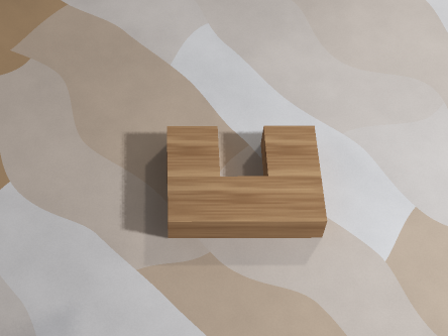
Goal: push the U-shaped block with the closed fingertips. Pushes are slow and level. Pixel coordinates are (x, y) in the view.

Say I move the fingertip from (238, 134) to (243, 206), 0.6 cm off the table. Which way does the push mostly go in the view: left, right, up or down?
down

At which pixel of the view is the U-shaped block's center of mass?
(243, 185)

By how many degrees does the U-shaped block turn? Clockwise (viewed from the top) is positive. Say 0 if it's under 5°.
0
